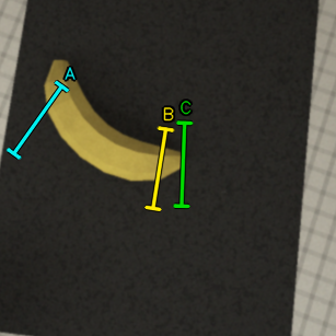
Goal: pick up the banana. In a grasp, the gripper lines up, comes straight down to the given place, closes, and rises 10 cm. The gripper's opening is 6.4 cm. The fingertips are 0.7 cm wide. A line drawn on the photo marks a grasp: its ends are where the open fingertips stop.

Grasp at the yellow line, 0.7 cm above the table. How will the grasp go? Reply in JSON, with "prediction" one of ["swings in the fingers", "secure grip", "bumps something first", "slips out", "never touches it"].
{"prediction": "secure grip"}
